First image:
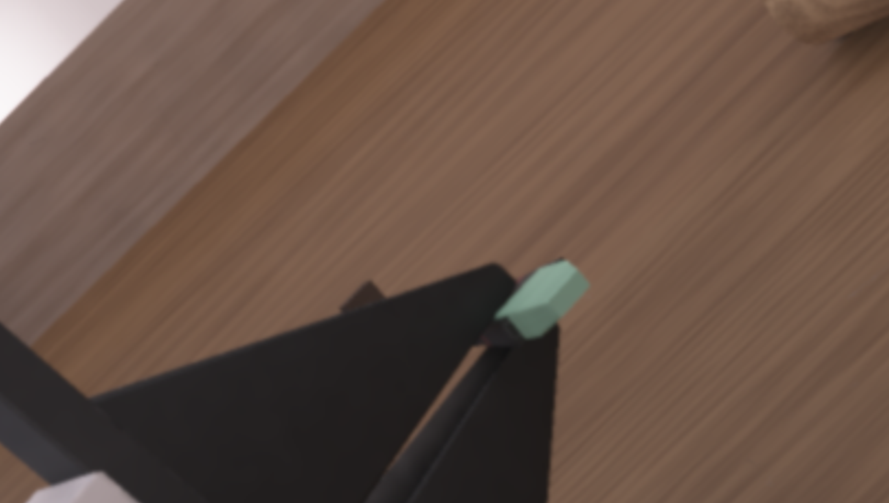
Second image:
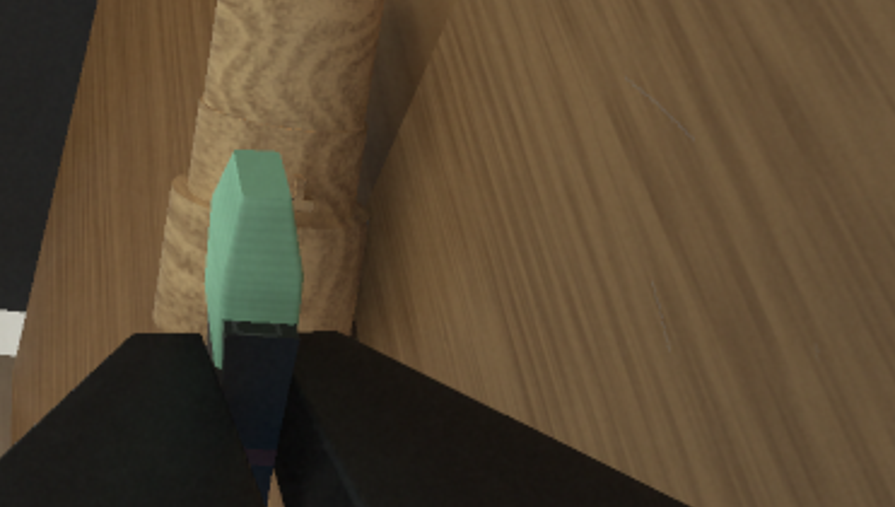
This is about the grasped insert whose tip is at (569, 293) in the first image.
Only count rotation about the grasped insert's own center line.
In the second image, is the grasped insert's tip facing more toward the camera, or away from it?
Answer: toward
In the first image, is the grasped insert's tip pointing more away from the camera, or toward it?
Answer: toward
